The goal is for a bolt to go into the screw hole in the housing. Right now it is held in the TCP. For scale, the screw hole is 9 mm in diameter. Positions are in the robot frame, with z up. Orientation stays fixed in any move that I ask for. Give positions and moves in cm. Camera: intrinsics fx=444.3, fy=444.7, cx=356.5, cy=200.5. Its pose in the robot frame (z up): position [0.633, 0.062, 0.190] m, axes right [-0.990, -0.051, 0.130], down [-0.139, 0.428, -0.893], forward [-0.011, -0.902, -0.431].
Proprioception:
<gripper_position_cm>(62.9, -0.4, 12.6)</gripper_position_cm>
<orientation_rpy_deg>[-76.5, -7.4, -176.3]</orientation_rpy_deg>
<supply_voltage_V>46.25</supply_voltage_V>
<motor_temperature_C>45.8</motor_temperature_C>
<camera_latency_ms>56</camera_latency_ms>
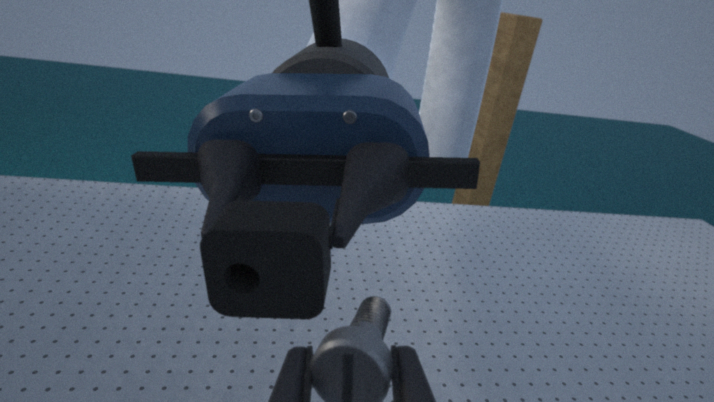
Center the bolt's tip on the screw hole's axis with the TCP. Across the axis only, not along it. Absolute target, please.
(66.3, -0.4, 12.7)
